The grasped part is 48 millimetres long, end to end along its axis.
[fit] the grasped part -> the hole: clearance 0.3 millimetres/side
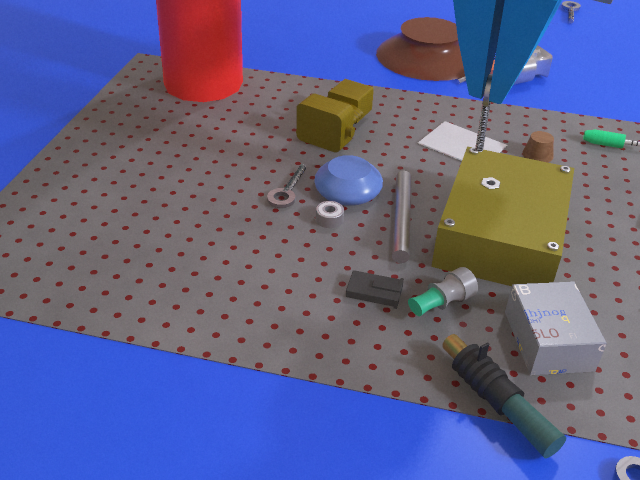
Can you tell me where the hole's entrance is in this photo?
(490, 182)
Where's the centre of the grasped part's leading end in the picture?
(479, 150)
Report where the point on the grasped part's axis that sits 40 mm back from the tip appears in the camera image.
(488, 89)
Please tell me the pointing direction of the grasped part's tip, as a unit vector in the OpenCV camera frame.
[-0.01, 0.81, 0.59]
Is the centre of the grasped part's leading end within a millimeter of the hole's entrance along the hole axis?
no
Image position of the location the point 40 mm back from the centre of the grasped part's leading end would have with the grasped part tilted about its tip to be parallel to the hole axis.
(490, 91)
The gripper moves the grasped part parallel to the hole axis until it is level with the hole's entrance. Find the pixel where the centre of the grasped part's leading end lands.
(473, 176)
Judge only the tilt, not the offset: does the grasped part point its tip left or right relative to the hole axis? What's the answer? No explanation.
right
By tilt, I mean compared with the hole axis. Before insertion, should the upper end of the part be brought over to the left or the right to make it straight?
right
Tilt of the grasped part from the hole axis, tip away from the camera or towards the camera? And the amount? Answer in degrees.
towards, 3°
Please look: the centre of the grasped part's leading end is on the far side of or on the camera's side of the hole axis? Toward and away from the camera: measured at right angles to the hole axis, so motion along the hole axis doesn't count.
far side
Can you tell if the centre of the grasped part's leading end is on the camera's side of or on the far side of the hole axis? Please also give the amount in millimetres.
far side, 4 mm
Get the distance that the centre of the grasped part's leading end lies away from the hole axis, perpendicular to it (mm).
12 mm
